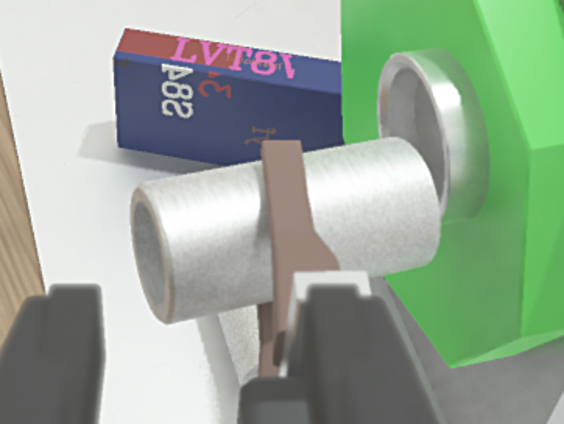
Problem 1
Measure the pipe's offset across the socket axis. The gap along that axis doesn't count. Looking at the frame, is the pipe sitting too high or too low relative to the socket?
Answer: Too low
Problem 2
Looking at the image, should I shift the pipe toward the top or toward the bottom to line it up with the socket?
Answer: Shift it toward the top of the image.
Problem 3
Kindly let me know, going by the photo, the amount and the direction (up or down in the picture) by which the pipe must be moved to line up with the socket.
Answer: Up, 15.6 mm
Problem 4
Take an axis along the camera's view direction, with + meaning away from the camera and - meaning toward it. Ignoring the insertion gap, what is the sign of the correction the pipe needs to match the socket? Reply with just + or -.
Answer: +
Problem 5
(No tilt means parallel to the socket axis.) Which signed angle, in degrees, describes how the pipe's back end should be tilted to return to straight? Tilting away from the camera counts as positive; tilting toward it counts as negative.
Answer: +7.7°
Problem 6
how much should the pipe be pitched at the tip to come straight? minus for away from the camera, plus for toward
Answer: +7.7°
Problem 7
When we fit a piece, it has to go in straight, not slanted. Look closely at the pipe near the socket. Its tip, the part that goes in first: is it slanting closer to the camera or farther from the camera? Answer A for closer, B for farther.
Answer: B
